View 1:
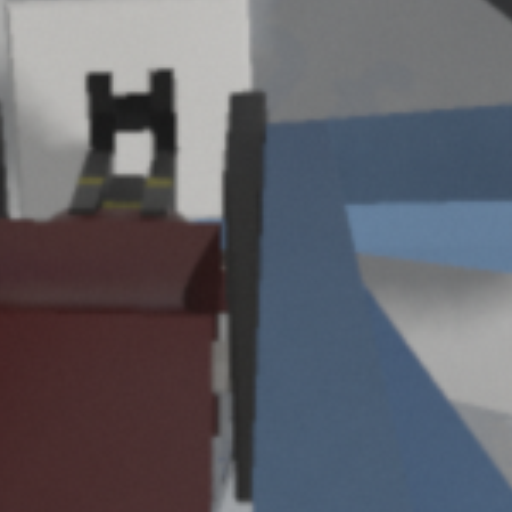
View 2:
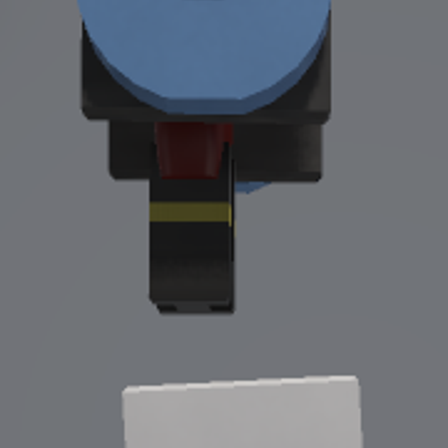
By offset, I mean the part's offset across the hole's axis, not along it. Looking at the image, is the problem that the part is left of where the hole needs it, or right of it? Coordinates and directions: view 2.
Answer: It's left of it.
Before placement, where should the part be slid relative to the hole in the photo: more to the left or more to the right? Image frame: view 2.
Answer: It should be slid more to the right.
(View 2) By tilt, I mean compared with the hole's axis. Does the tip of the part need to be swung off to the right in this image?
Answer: Yes.
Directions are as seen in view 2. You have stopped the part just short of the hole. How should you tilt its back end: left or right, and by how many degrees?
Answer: Left, 4°
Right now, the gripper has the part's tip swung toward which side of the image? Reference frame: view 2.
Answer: Left
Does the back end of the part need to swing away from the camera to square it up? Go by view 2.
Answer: No
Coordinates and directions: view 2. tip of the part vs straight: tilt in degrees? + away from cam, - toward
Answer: -4°
